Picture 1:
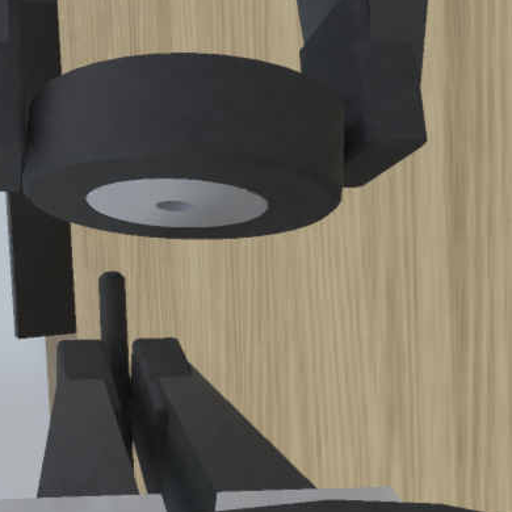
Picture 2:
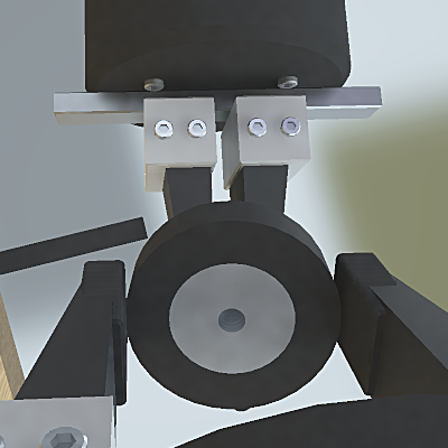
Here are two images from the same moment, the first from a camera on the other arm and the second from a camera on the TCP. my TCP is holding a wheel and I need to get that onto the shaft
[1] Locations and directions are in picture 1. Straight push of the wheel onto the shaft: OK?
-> No. Swing the wheel's tail end 7° left, pivoting on its leading end. Move the wheel 10 mm left and 29 mm to the far side. Then push it straight on.

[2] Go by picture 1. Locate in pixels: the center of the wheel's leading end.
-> (175, 206)

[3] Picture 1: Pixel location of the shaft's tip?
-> (111, 272)

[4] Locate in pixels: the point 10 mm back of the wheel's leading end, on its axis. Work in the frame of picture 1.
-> (180, 130)

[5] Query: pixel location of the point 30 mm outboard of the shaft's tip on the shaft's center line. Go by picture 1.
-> (104, 103)

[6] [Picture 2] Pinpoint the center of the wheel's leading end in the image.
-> (229, 291)

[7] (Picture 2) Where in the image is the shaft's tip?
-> (242, 406)

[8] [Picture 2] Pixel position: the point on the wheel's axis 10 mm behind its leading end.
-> (231, 318)

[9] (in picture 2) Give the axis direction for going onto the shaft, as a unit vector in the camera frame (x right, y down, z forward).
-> [-0.05, -0.37, 0.93]

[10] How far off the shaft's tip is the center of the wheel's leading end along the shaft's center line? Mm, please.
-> 2 mm

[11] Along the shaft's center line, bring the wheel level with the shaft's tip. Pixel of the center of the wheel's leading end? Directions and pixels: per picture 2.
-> (228, 286)

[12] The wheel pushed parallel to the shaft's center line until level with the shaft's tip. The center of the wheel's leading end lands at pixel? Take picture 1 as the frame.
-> (176, 223)

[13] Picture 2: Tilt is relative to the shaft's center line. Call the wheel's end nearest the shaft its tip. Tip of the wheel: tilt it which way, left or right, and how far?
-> 6° to the left
